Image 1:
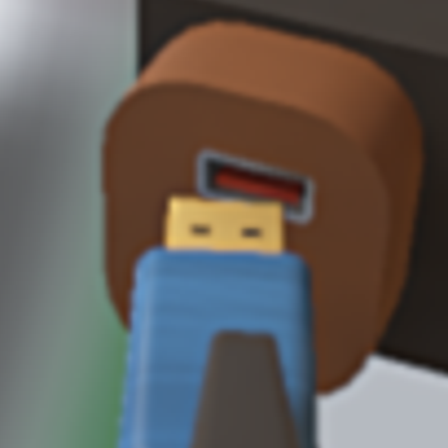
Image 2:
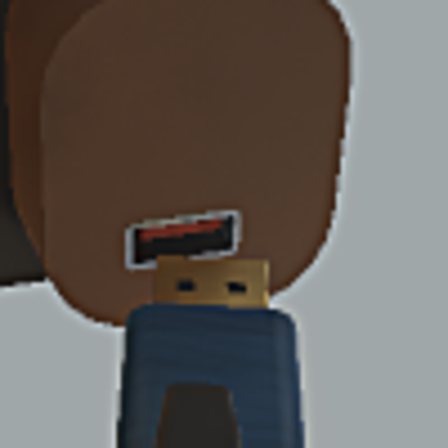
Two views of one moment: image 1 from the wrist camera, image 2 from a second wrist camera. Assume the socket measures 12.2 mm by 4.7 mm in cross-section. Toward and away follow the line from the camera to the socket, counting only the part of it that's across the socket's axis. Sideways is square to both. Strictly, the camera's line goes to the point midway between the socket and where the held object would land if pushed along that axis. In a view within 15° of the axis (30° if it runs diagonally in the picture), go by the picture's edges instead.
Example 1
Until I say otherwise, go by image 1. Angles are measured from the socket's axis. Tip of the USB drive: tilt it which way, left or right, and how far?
18° to the right
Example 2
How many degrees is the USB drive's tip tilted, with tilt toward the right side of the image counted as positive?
-18°
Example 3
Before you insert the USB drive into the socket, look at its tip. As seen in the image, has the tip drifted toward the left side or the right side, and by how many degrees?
The left side, 18 degrees
